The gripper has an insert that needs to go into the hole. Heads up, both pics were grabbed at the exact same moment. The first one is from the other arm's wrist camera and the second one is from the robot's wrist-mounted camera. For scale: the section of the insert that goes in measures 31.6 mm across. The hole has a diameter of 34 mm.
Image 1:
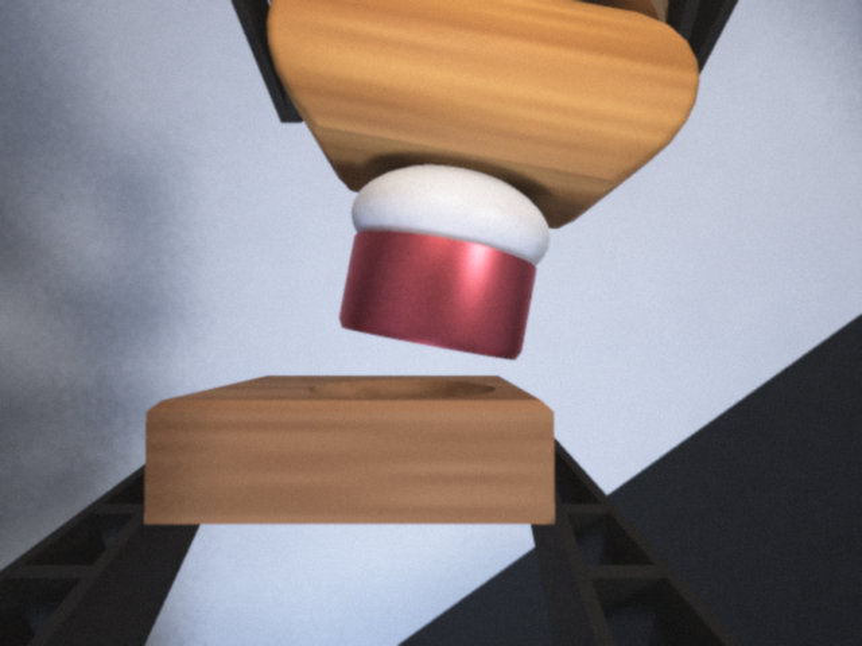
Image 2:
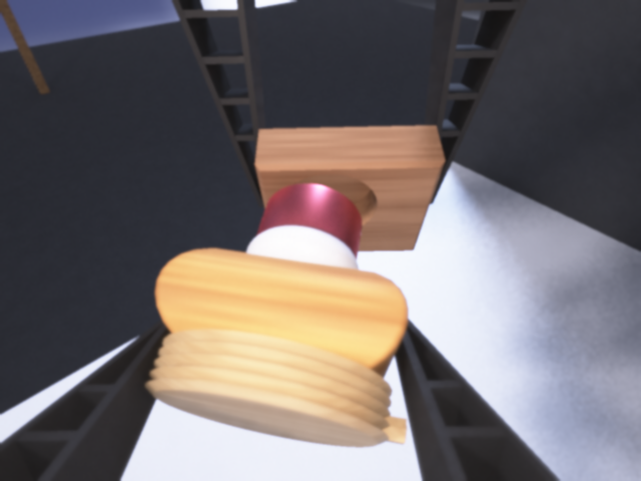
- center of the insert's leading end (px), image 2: (314, 215)
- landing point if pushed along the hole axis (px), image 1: (428, 391)
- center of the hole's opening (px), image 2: (328, 207)
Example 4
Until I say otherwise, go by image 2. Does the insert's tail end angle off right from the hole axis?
no
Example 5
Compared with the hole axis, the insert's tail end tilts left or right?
left
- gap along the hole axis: 8.2 mm
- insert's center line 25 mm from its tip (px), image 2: (298, 282)
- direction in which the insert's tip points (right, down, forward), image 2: [0.18, -0.82, 0.54]
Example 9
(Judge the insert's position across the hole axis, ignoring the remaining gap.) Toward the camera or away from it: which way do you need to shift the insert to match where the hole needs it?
Away
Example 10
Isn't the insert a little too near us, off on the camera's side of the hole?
Yes
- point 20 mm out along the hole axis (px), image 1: (403, 279)
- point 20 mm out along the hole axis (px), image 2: (330, 256)
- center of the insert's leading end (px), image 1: (428, 343)
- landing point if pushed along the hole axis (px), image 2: (314, 195)
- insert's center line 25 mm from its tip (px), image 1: (455, 201)
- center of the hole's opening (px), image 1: (402, 387)
